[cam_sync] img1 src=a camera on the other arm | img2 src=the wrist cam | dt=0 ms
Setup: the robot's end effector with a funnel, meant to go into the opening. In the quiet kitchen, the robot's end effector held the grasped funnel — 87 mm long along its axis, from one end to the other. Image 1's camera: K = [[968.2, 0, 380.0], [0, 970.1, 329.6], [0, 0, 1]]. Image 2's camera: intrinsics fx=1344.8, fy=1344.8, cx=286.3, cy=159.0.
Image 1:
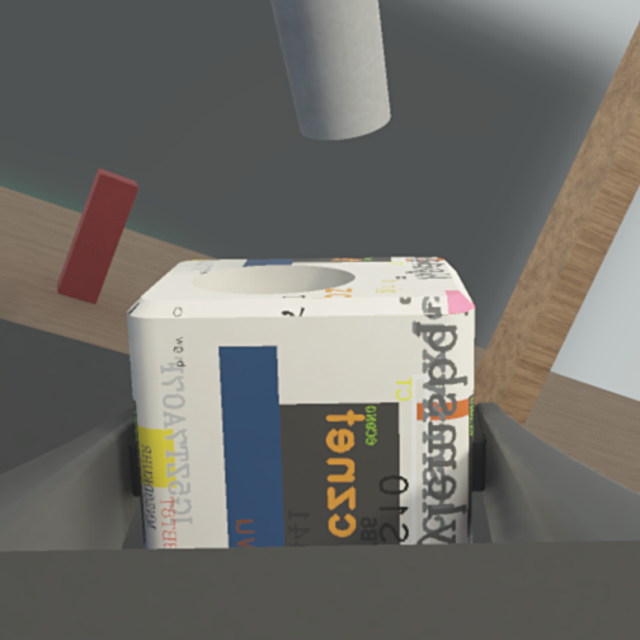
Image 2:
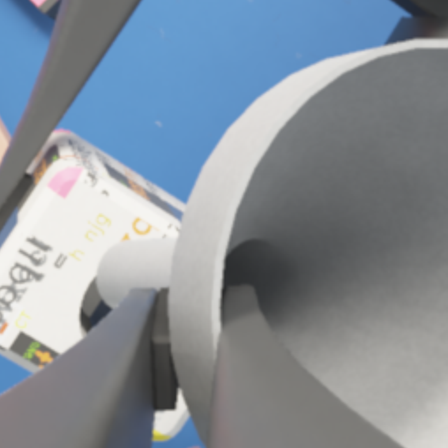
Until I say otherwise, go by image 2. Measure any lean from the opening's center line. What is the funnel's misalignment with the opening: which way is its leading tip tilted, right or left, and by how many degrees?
Left, 16.9 degrees
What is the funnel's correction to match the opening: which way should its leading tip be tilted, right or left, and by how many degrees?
Right, 16.9 degrees
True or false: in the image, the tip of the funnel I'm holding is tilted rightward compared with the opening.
False
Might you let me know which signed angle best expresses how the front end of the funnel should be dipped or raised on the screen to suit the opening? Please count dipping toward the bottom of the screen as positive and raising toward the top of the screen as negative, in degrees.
-10.3°
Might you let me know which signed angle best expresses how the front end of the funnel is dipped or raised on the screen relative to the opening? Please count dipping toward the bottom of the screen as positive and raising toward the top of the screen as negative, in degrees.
+10.3°
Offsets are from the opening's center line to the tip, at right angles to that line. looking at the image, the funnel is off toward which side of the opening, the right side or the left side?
the left side
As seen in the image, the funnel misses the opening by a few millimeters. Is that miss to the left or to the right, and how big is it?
To the left, 4.1 mm
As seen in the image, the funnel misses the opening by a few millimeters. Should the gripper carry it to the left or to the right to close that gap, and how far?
To the right, 4.1 mm
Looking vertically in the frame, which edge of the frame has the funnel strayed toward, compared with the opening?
The top edge
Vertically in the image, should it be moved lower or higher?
Lower
